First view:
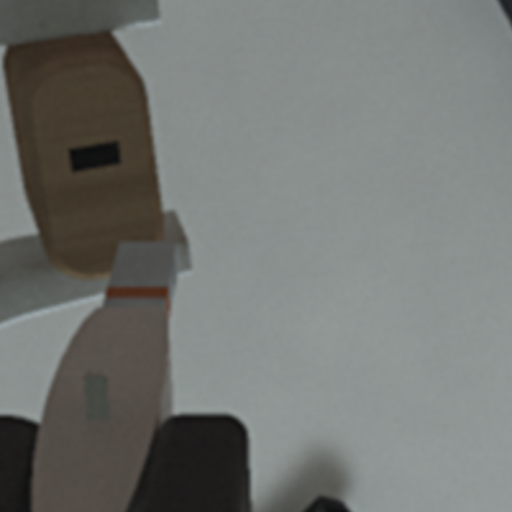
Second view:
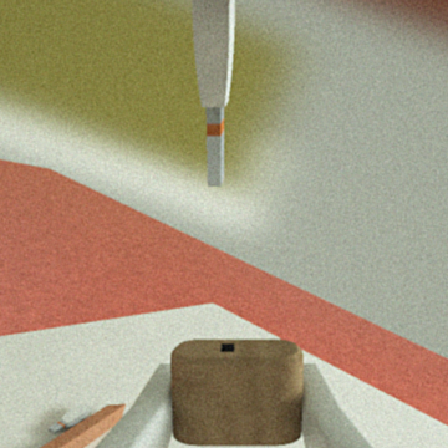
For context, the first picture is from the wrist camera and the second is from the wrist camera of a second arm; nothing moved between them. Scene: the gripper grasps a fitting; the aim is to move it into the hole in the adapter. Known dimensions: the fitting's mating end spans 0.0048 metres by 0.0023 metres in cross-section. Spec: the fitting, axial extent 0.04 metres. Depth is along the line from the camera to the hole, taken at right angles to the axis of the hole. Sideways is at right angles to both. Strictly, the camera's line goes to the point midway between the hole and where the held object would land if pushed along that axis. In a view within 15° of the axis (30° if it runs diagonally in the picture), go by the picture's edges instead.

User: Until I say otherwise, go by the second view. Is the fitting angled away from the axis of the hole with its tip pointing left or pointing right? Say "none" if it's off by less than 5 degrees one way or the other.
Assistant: none
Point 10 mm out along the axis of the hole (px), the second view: x=227, y=293
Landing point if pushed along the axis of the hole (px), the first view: x=93, y=140
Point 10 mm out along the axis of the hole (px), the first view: x=112, y=191
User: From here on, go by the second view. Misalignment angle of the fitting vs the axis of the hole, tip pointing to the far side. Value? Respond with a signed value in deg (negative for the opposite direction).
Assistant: 17
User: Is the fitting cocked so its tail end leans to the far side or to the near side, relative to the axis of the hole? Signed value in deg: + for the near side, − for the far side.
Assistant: 17
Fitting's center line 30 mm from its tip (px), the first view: x=101, y=454
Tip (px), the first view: x=149, y=253
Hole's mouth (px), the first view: x=95, y=156
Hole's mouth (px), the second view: x=227, y=347
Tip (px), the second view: x=216, y=182
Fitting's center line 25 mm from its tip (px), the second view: x=214, y=15
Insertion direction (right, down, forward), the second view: [0.00, 0.97, 0.23]
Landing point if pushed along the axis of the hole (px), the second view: x=218, y=347
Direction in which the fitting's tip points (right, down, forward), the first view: [0.00, -0.45, 0.89]
